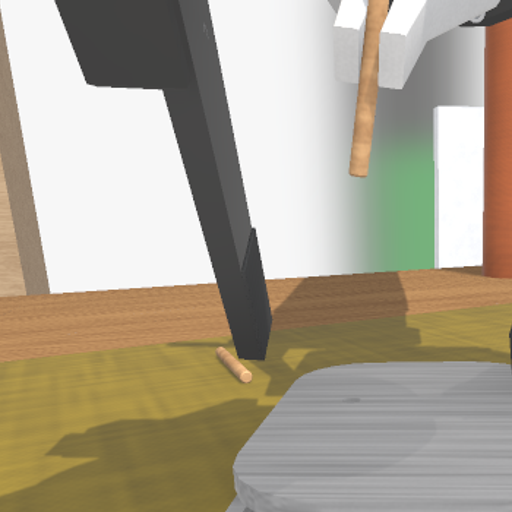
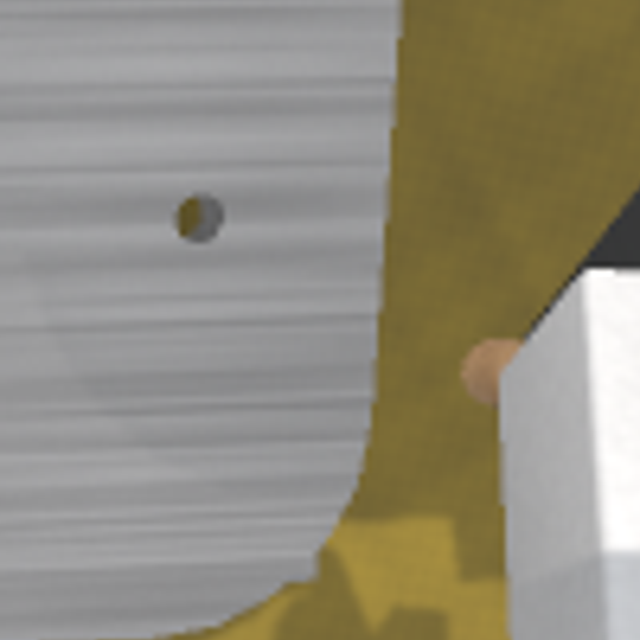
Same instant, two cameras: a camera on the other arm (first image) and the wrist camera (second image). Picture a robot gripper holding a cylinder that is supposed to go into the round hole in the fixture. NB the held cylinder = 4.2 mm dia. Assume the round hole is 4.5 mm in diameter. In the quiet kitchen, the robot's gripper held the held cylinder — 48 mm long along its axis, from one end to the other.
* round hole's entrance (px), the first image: [351, 400]
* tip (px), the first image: [357, 176]
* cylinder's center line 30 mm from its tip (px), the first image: [375, 23]
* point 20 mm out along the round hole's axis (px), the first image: [347, 316]
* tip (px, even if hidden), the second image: [493, 371]
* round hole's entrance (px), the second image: [199, 219]
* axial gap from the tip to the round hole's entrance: 50.7 mm
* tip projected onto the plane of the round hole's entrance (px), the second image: [165, 277]
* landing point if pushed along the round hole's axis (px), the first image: [365, 394]
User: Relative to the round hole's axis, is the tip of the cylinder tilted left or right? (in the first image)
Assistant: left
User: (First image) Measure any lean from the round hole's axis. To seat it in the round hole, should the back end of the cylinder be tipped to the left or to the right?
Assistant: left
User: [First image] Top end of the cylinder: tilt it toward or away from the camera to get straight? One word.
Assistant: away
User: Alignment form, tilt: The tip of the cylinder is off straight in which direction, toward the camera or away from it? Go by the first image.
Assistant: The tip is off straight by 7.3° away from the camera.
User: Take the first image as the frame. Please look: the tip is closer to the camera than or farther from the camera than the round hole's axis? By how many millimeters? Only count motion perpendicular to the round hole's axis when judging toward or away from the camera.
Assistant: farther, 4.8 mm
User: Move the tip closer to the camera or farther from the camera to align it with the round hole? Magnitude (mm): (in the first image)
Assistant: closer, 4.8 mm
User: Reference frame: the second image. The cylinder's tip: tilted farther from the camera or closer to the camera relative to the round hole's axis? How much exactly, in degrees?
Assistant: farther, 11.4 degrees
